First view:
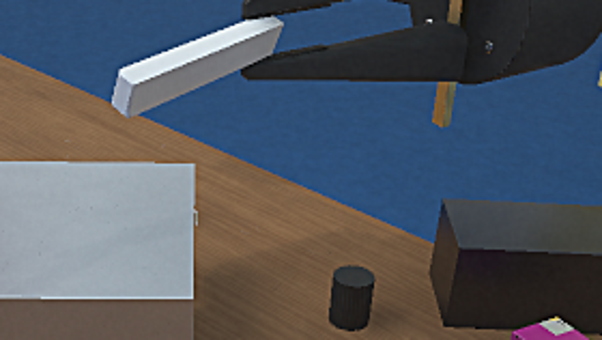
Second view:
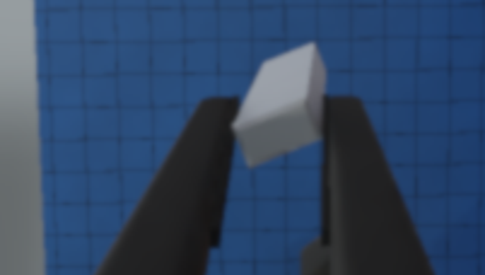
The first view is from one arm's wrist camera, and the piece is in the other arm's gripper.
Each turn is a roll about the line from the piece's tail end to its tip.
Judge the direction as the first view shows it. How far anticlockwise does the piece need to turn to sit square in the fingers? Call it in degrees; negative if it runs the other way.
22

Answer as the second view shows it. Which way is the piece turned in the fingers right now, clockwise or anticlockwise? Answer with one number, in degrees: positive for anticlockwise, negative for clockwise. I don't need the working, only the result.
22

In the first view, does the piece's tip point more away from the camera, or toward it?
Toward
